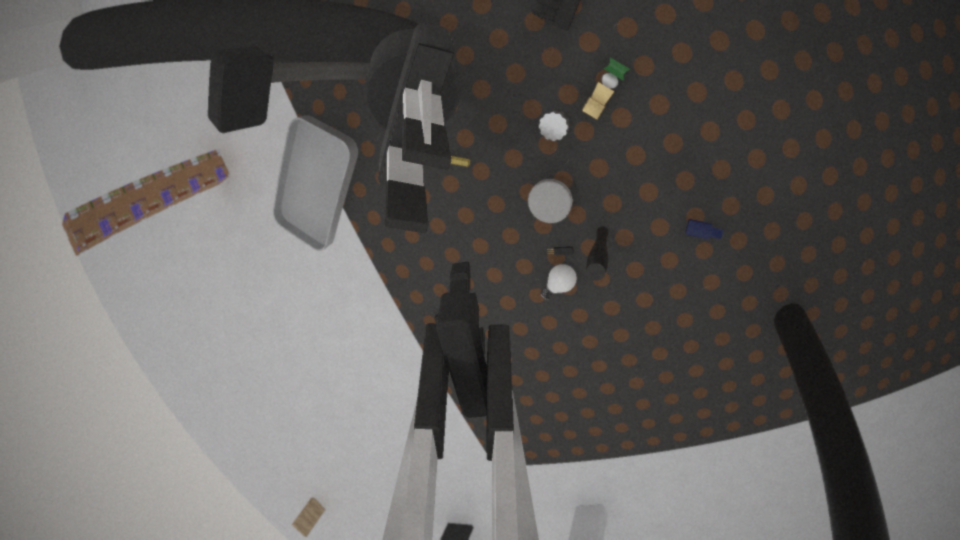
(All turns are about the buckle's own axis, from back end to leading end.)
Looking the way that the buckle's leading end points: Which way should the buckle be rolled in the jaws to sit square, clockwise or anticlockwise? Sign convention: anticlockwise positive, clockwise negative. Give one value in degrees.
-11
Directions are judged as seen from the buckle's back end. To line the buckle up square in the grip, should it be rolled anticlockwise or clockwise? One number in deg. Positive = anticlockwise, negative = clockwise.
-11
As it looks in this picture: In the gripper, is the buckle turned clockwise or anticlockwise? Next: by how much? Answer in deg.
Anticlockwise, 11 deg
